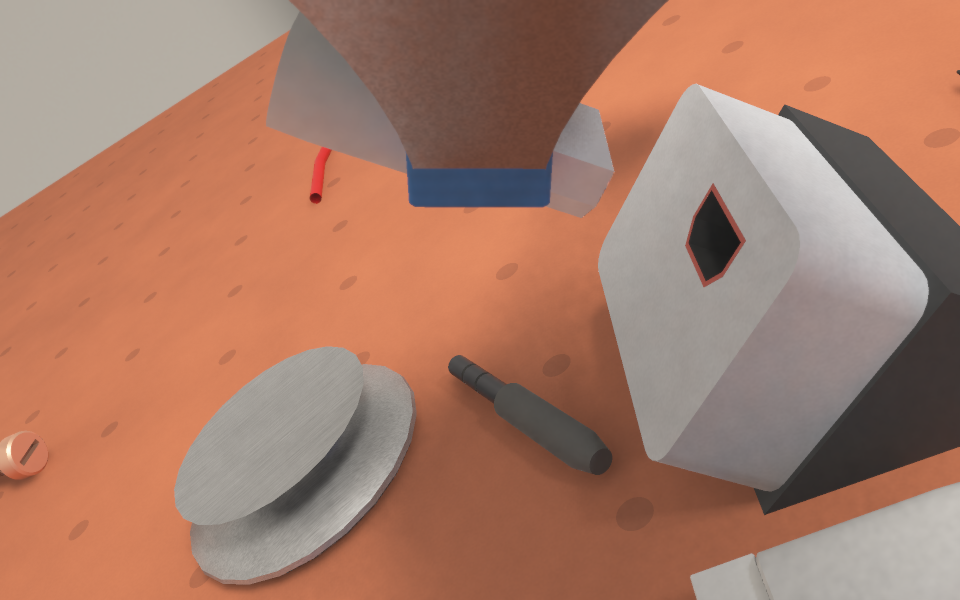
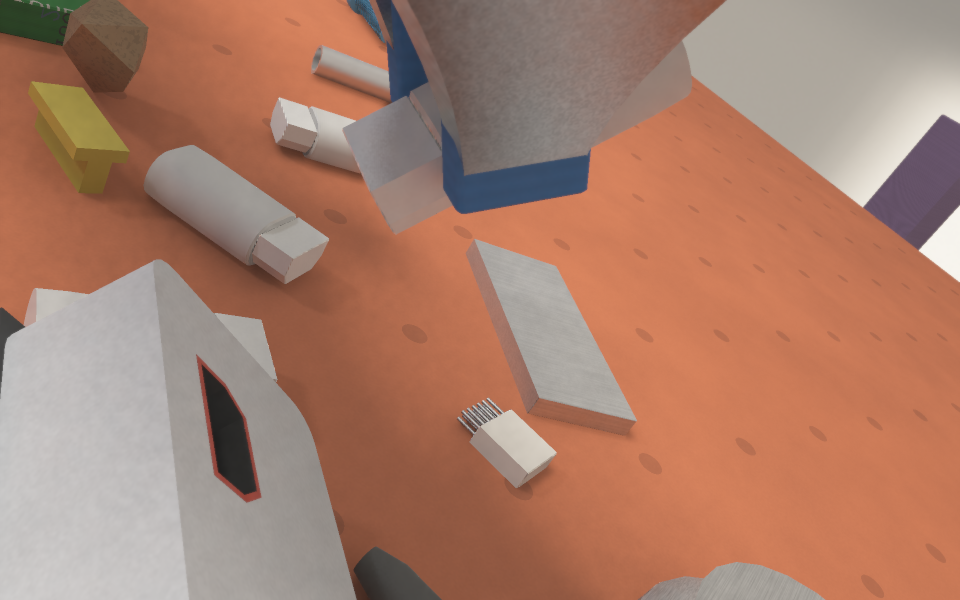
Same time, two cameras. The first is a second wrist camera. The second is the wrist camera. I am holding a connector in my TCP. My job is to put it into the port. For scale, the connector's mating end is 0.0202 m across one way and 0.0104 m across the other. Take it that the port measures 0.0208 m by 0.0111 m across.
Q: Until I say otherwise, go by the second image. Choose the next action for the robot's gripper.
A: Twist the connector 4.1° anticlockwise, as seen from its back end. Move the connector 2.29 cm toward the bottom of the picture and 0.64 cm toward the viewer. Then push it straight in.
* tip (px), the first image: [592, 167]
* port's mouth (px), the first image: [711, 238]
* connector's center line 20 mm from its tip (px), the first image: [472, 126]
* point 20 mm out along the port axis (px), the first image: [618, 206]
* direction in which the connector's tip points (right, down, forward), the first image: [0.94, 0.28, 0.21]
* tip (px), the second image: [369, 185]
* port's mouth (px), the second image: [229, 434]
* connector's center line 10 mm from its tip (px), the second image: [428, 155]
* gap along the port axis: 3.44 cm
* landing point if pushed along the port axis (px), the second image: [165, 291]
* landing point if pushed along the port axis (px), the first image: [781, 233]

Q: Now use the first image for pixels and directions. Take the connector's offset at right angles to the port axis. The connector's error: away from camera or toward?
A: Toward the camera.
